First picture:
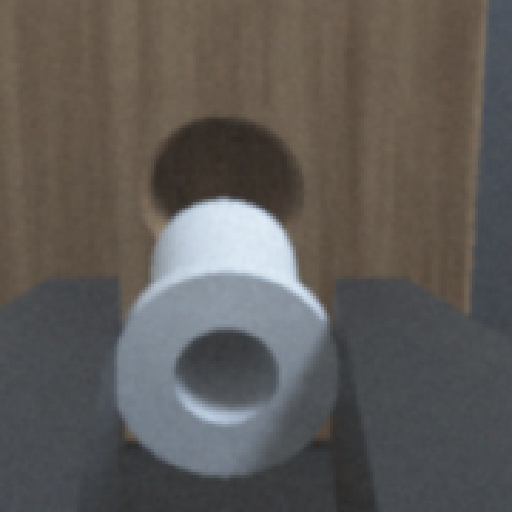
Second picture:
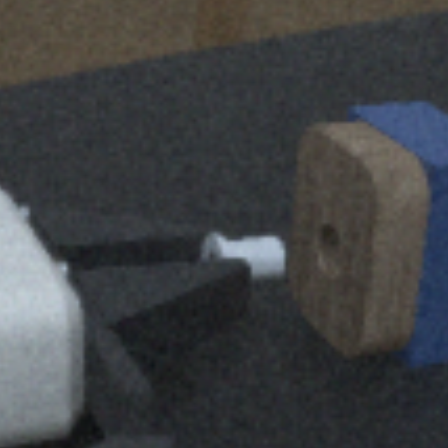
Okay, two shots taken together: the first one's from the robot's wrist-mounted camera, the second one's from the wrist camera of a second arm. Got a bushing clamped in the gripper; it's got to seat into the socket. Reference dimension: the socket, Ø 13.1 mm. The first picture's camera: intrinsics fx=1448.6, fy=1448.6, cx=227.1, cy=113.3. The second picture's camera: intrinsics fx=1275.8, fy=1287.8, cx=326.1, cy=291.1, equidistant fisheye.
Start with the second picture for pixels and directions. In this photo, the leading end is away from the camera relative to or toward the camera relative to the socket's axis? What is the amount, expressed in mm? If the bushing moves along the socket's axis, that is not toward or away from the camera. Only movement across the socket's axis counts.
toward, 0.2 mm
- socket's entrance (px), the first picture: (222, 193)
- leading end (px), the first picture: (222, 267)
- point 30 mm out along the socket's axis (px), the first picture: (221, 357)
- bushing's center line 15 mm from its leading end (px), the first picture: (225, 355)
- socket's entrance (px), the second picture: (329, 251)
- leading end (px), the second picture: (275, 257)
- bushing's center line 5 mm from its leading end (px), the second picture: (258, 259)
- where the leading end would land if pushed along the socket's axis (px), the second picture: (329, 250)
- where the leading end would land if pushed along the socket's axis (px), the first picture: (223, 190)

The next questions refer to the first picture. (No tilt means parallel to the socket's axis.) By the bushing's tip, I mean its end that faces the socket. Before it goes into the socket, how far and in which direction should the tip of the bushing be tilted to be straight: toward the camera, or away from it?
1.6° toward the camera

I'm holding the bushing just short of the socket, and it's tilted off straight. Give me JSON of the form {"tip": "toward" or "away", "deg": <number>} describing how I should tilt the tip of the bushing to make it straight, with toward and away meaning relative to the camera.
{"tip": "toward", "deg": 1.6}
